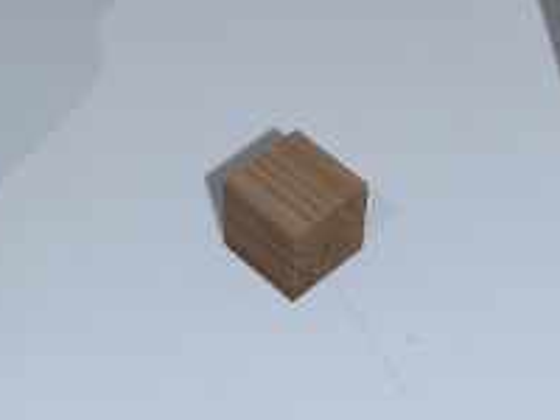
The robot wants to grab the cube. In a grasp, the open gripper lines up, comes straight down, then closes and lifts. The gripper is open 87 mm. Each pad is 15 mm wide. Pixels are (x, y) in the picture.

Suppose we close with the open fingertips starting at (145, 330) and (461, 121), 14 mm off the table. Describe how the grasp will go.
It's held firmly, and lifts cleanly.
